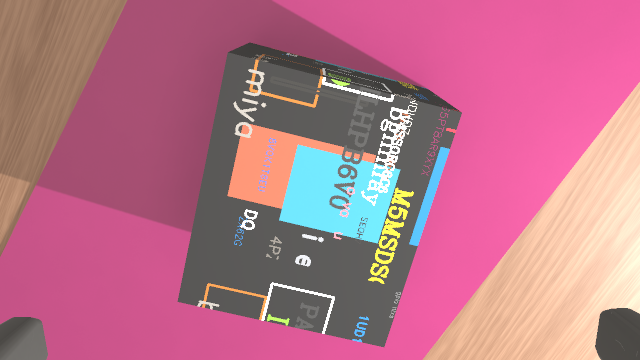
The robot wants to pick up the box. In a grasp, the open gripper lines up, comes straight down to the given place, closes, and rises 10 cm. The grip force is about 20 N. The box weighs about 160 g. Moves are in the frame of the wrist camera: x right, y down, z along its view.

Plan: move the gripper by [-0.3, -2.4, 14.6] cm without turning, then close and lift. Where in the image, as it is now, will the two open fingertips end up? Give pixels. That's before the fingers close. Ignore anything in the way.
[199, 192] and [427, 189]

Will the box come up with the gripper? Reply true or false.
true
